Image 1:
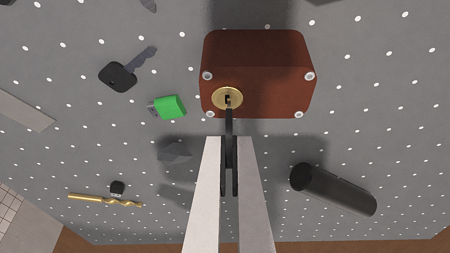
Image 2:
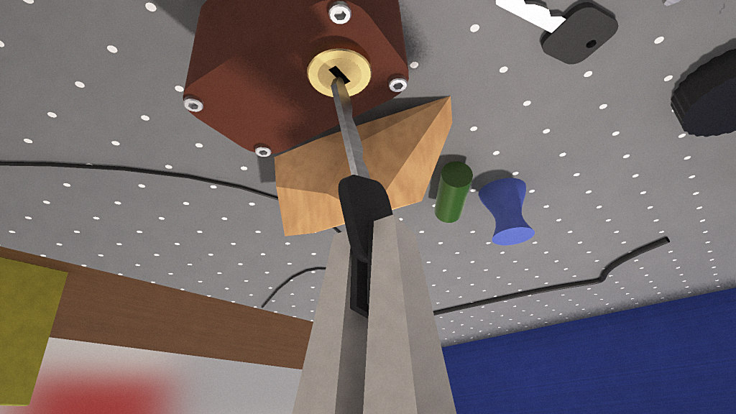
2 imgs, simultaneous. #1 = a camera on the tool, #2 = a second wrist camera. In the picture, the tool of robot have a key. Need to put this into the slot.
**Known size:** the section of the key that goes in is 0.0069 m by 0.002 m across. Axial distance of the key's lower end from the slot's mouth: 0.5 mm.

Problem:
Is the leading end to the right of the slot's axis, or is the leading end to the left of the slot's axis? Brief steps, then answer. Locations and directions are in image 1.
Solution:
Leading end at [228, 99], slot at [227, 99]
Gap along the axis ≈ 0.5 mm
Pushed straight in, it lands at [228, 98]
Its miss has a component of 1.6 px to the right
Scale that way ≈ 1.66 px/mm
Offset = 1.6 / 1.66 = 1.0 mm
So: right
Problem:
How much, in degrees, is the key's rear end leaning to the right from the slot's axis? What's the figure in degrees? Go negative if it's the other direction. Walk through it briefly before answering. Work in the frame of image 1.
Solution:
Leading end at [228, 99]
50 mm back along its center line: [228, 146]
If it were straight, that would be at [228, 171]
The difference has a component of 0.5 px to the right
At about 2.19 px/mm, that's 0.5 / 2.19 = 0.2 mm
Its rear end leans asin(0.2 / 50) = 0° that way
So: 0
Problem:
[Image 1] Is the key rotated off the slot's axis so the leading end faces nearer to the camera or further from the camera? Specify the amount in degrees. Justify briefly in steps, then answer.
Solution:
If it were straight, the key would be seen about 43° from end-on
It's seen about 24° from end-on
Its rear end leans 43 - 24 = 19° nearer to the camera, so its leading end points further from the camera
So: 19 degrees further
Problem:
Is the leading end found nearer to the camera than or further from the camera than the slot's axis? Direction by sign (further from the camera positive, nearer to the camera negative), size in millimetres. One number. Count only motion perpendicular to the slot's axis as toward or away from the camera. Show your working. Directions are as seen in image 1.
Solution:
Image 1: leading end at [228, 99], slot at [227, 99]
Image 2: leading end at [337, 79], slot at [339, 75]
Let g be the gap along the axis, d the offset away from image 1's camera, and s the offset to the right in image 1
s ≈ 1.0 mm
In image 1 it looks 0.0 mm out along the axis: 0.68 g + 0.73 d = 0.0
In image 2 it looks 1.0 mm out along the axis: 0.69 g - 0.6 d + 0.4 s = 1.0
Solving: g = 0.5 mm, d = -0.4 mm
So: -0.4
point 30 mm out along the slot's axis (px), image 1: [226, 138]
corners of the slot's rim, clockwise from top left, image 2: [328, 69], [335, 65], [350, 81], [343, 85]
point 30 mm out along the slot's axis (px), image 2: [342, 158]
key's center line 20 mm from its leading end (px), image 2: [352, 141]
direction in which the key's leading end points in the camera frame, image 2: [-0.23, -0.95, 0.21]
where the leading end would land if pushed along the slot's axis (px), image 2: [337, 77]
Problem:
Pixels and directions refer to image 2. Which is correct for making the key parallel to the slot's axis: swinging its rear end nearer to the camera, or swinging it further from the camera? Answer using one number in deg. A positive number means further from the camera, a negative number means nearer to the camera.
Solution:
-16
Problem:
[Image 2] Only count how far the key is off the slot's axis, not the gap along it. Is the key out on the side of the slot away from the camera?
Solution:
Yes
